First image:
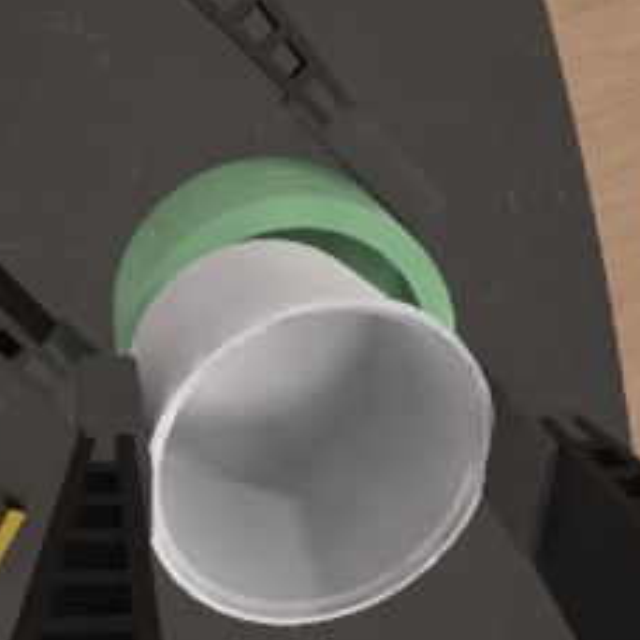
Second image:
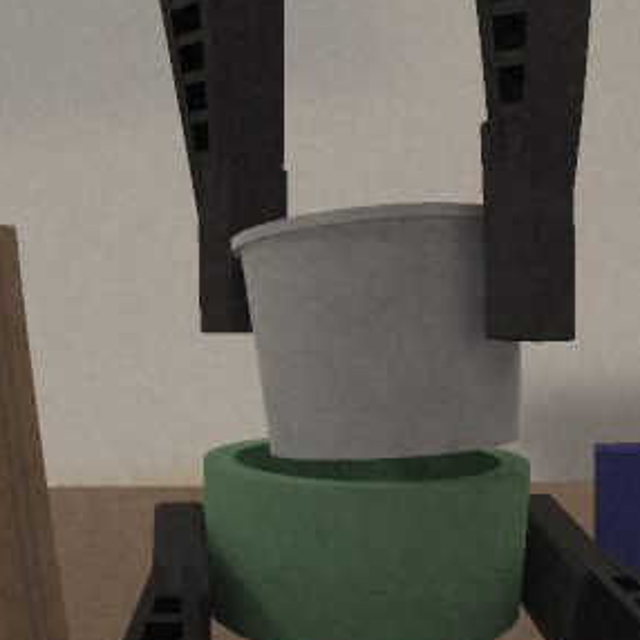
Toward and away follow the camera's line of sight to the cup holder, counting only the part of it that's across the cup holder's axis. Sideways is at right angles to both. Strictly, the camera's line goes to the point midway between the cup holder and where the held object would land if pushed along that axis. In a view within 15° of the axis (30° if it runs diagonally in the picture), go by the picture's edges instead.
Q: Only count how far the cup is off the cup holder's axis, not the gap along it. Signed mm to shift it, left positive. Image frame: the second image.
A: 4.9 mm

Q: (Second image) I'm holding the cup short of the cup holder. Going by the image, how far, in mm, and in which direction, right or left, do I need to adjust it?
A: 4.9 mm, left

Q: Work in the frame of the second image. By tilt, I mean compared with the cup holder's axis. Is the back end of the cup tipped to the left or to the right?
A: left

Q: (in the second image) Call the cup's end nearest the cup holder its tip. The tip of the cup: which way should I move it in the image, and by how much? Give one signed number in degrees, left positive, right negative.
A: 5°

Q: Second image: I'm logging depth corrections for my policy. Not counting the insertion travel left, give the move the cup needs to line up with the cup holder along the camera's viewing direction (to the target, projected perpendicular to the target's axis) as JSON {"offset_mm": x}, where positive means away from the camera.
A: {"offset_mm": 4.6}

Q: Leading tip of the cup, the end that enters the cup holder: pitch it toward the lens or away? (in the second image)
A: Away
